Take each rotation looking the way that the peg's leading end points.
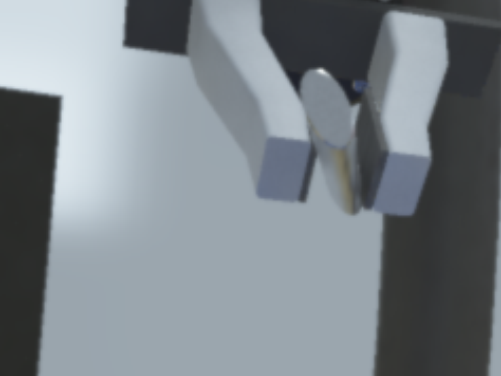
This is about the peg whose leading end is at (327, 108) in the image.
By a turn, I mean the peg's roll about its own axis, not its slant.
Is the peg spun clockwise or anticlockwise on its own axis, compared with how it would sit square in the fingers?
clockwise
